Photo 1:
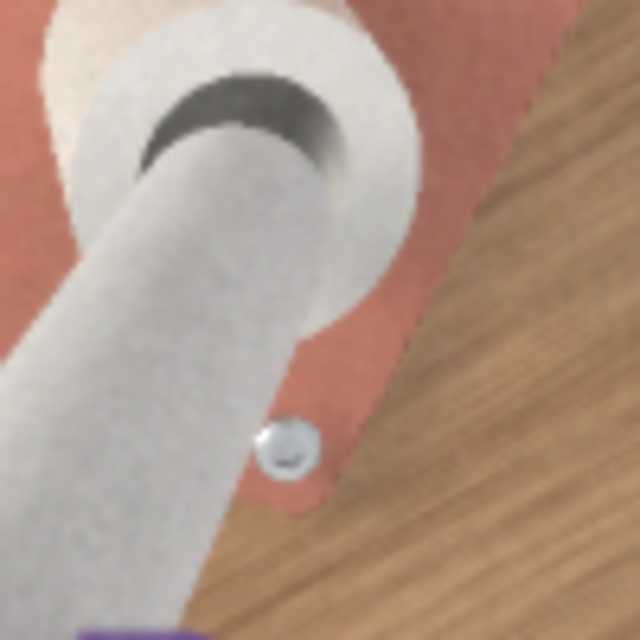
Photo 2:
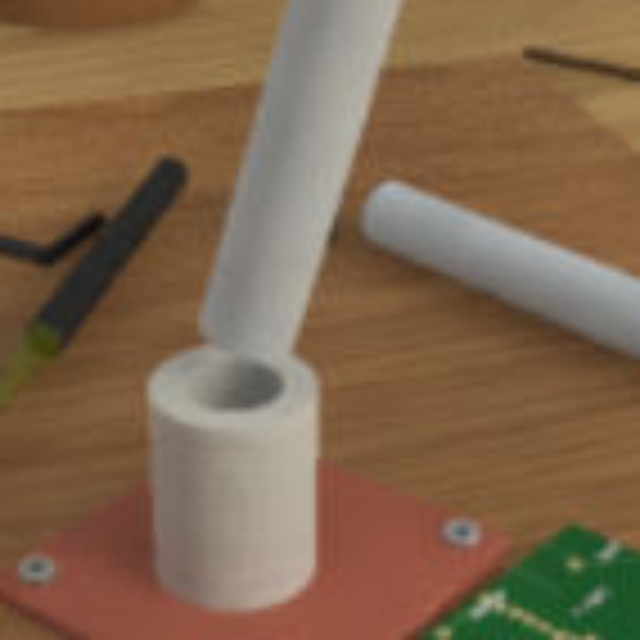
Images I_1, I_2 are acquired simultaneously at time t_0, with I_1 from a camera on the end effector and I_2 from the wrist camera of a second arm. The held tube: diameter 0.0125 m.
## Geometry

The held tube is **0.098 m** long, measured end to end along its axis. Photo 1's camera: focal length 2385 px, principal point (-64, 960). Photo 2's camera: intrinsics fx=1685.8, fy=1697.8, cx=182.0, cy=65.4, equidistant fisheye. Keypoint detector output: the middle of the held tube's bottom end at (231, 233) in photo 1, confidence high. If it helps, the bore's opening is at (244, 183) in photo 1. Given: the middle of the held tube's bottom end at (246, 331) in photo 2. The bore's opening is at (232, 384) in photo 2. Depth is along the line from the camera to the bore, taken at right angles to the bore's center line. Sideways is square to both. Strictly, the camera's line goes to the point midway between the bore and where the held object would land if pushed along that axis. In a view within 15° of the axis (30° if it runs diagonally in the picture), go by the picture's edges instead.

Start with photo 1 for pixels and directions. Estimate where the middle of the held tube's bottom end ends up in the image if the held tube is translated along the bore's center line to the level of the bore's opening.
(216, 194)
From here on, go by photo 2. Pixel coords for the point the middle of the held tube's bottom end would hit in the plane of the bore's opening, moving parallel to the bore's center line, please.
(246, 384)
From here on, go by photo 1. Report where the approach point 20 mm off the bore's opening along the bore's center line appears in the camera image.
(289, 287)
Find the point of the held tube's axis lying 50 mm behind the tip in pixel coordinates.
(55, 539)
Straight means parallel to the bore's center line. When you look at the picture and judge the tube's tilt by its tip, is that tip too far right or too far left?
The tip is too far right.
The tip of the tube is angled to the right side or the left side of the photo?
It is angled to the right side.
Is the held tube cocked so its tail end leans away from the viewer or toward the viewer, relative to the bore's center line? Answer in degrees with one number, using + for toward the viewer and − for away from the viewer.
9
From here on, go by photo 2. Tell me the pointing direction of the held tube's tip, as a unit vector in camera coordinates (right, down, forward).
[-0.22, 0.87, 0.44]
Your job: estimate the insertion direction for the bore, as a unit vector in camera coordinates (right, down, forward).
[0.03, 0.94, 0.33]
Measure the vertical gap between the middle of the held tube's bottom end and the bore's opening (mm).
7.8 mm
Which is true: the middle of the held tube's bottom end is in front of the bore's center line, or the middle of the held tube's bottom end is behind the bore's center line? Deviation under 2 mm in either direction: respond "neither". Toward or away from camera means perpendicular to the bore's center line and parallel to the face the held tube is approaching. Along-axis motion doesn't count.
neither
